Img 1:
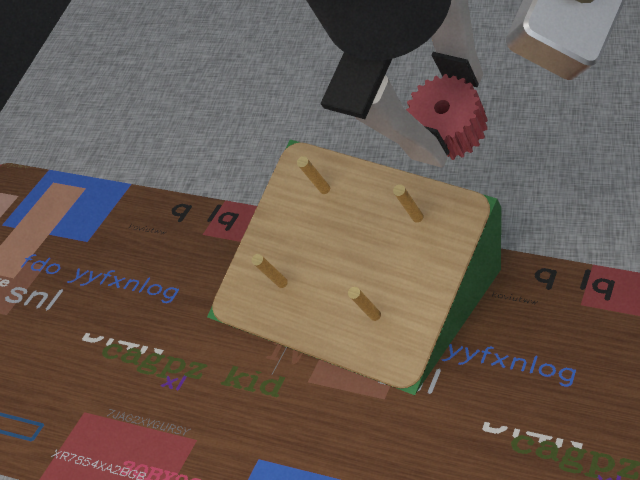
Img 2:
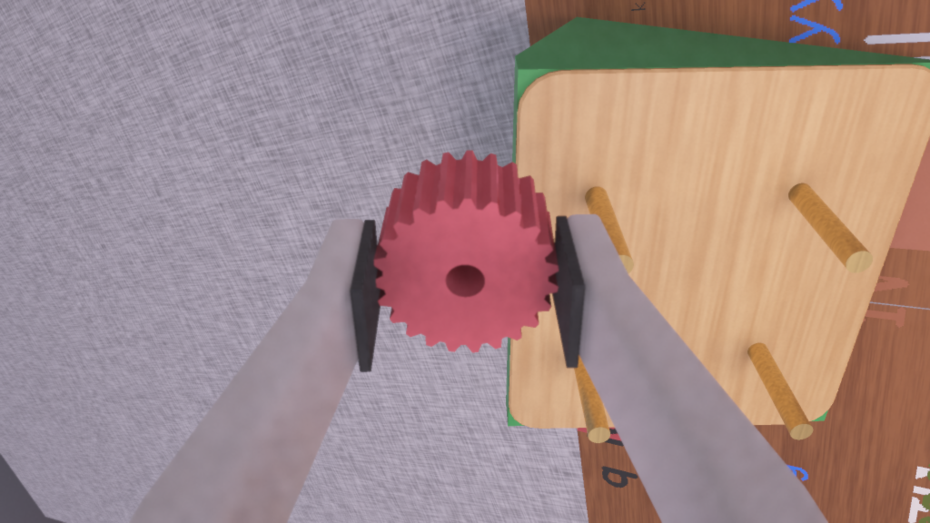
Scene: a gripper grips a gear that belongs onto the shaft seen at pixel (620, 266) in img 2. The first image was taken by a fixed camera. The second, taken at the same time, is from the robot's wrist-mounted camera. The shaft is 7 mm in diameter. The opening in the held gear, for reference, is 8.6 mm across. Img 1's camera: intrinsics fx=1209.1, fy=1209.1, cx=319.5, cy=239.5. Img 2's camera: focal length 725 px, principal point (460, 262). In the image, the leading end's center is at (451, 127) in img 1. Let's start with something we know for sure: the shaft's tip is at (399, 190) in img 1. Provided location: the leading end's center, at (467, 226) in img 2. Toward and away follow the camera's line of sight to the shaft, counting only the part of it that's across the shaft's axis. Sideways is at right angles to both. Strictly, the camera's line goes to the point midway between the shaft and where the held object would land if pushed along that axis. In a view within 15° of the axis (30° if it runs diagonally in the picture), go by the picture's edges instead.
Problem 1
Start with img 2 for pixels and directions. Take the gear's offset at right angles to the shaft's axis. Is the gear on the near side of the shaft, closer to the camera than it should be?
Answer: Yes
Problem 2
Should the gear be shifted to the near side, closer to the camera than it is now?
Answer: No
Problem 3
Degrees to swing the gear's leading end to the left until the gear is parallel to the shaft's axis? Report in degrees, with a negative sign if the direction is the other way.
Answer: +2.0
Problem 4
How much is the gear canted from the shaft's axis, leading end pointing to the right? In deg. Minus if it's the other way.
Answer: +2.0
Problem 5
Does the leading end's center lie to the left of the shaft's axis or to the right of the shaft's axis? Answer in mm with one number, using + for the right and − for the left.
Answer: -36
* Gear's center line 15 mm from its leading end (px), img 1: (445, 114)
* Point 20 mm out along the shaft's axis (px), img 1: (388, 175)
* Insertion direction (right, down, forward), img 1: [0.33, 0.36, 0.87]
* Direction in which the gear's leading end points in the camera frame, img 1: [0.32, 0.39, 0.86]
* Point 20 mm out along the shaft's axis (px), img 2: (636, 311)
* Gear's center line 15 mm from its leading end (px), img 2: (466, 259)
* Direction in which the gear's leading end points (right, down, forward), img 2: [0.03, -0.55, 0.84]
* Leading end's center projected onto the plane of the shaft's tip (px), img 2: (466, 210)
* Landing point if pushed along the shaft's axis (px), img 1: (455, 133)
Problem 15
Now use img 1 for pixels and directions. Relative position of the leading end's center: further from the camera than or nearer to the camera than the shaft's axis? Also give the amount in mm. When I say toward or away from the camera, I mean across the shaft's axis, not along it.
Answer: 12 mm further
